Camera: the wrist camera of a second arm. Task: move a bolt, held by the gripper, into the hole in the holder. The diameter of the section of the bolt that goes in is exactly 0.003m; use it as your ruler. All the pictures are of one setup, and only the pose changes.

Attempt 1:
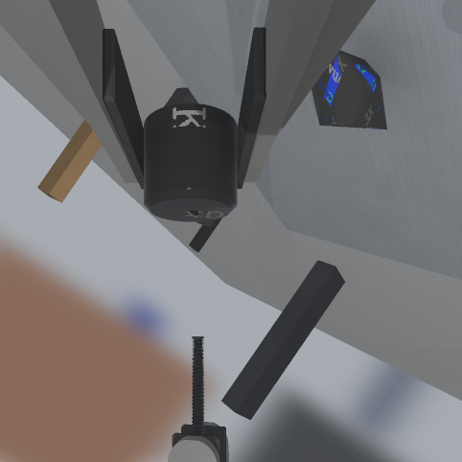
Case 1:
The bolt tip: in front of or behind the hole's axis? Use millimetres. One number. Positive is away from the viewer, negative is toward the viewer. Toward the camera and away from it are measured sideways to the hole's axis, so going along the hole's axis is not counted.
0.7

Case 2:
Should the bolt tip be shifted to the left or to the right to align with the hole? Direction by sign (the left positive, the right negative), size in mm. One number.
1.0

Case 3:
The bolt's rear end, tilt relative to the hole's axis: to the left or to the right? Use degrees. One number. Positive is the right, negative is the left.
0
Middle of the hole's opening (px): (193, 213)
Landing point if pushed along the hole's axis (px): (198, 213)
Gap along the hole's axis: 28.2 mm

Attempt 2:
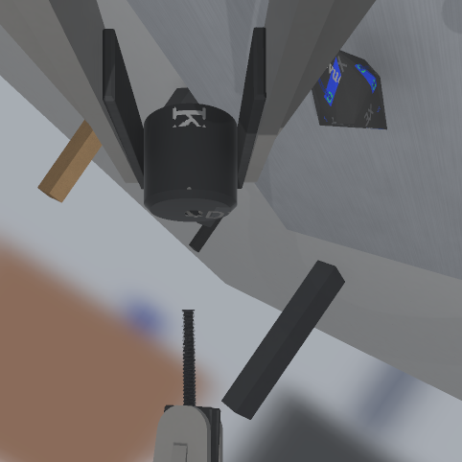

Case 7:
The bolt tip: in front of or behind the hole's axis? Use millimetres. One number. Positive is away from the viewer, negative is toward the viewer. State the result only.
-3.0

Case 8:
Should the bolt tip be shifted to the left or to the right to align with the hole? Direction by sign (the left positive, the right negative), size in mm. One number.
-1.2

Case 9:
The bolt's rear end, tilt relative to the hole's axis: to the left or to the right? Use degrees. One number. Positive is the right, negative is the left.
1
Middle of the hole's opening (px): (193, 213)
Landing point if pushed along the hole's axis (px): (188, 209)
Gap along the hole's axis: 22.1 mm

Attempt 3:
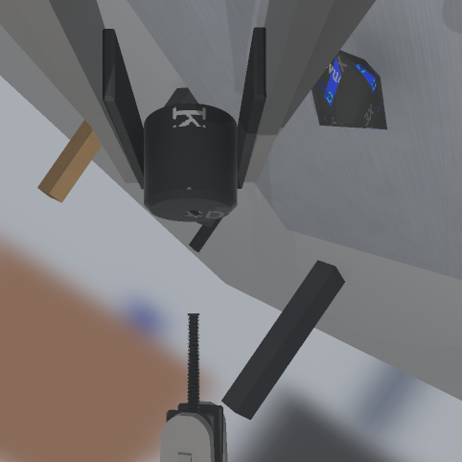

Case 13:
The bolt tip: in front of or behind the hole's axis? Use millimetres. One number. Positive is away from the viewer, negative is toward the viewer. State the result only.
0.0

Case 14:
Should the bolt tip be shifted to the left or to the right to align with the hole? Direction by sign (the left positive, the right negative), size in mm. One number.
0.0

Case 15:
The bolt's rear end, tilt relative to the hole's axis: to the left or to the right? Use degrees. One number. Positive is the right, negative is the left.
0
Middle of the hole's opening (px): (193, 213)
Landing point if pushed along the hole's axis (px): (193, 213)
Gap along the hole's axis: 22.9 mm

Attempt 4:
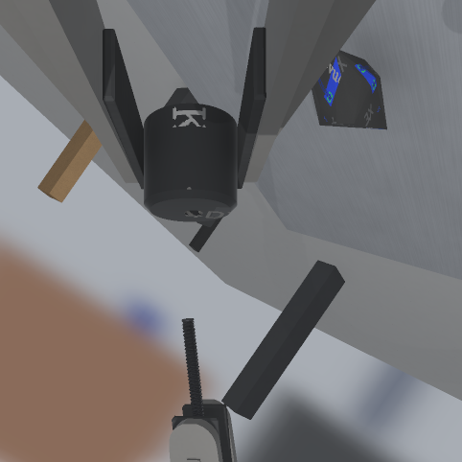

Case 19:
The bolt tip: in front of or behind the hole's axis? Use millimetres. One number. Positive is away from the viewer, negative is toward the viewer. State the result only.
-1.5

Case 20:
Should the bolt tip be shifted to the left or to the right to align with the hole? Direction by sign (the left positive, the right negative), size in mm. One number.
-1.3

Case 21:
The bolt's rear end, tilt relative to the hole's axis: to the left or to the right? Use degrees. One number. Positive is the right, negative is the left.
6
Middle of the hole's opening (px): (193, 213)
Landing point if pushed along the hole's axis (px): (187, 211)
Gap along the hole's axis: 24.2 mm
